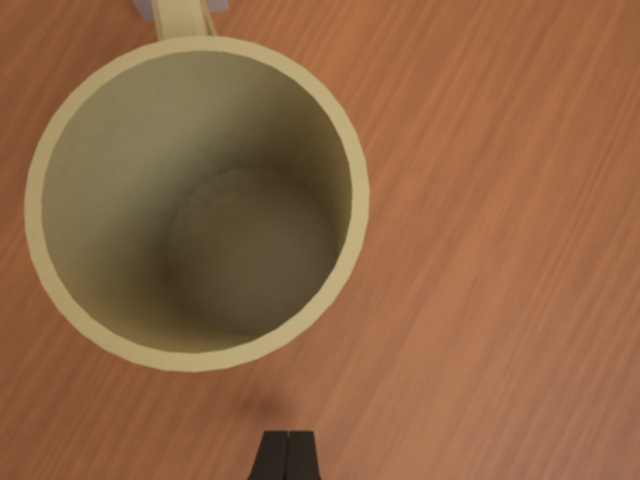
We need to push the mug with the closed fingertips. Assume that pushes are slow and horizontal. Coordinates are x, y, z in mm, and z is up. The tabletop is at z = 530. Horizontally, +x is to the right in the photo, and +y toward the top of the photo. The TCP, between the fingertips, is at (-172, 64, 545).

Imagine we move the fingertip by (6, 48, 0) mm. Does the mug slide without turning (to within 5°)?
No.

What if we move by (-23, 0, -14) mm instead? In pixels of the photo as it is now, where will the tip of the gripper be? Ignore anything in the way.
(229, 433)

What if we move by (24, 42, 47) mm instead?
(375, 318)

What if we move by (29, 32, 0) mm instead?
(375, 346)

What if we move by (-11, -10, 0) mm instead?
(254, 474)

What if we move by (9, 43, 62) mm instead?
(311, 313)
